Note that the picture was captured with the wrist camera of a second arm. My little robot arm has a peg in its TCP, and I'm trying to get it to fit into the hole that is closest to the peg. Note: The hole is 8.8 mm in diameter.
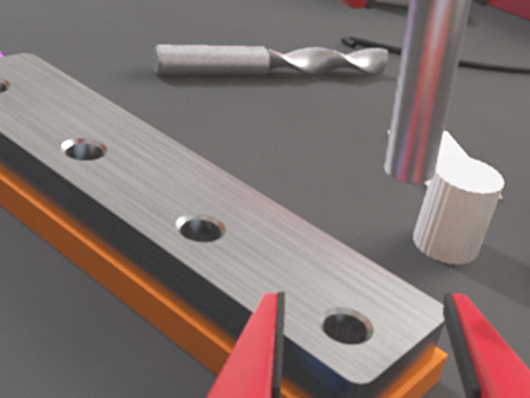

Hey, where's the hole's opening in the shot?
(346, 325)

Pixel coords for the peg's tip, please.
(409, 172)

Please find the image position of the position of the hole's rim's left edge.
(323, 319)

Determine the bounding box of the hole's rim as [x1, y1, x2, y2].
[323, 310, 369, 341]

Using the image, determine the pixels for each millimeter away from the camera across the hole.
3.5

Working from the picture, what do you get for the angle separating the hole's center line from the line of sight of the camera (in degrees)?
50 deg

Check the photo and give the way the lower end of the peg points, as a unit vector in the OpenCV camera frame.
[-0.07, 0.79, 0.61]

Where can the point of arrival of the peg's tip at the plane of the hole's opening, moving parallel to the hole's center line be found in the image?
(366, 319)

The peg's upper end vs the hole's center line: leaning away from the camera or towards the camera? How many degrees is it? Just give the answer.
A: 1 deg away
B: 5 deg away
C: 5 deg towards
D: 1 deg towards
C

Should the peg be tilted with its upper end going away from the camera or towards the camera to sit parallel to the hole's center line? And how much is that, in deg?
away, 5 deg

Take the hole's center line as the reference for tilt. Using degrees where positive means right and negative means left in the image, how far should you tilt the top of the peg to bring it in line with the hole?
5°

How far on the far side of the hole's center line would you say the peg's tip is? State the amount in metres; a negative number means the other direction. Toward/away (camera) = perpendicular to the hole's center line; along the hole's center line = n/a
0.003

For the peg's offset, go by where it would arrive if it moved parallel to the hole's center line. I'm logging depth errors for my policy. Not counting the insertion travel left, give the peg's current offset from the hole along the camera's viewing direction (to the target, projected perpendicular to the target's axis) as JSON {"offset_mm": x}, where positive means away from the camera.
{"offset_mm": 3}
